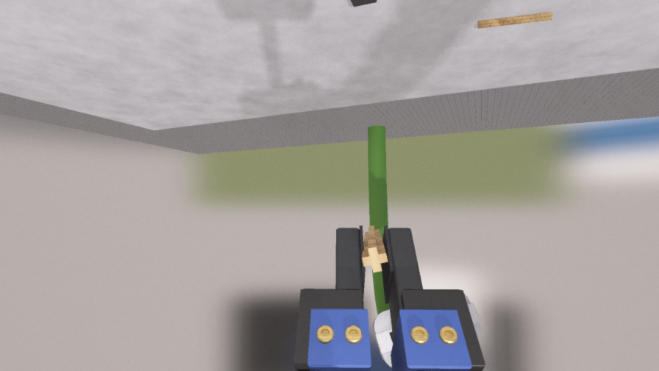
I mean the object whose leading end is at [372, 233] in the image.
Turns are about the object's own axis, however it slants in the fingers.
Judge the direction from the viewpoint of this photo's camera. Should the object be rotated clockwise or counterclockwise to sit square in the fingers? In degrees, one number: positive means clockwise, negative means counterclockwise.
12.4
